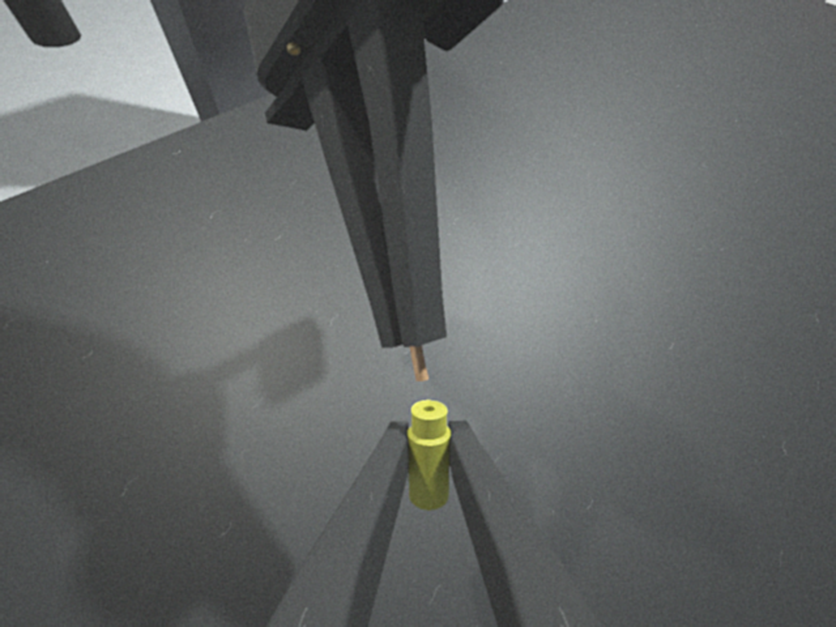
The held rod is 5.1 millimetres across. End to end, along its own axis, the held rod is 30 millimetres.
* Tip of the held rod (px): (422, 379)
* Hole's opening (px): (429, 408)
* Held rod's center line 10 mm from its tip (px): (417, 355)
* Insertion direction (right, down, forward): [0.00, 0.97, 0.25]
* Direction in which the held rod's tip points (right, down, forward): [0.19, 0.98, 0.05]
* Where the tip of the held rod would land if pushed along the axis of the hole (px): (422, 405)
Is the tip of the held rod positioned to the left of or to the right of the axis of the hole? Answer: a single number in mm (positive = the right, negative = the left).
-3
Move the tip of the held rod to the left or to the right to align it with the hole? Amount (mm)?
3 mm right
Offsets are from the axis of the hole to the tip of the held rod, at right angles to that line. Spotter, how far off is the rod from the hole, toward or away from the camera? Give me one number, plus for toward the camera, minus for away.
-3 mm
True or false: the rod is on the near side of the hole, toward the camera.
False
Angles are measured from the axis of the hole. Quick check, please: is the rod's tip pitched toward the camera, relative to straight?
Yes
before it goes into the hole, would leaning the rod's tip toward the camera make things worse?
yes
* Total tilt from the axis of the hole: 16 deg
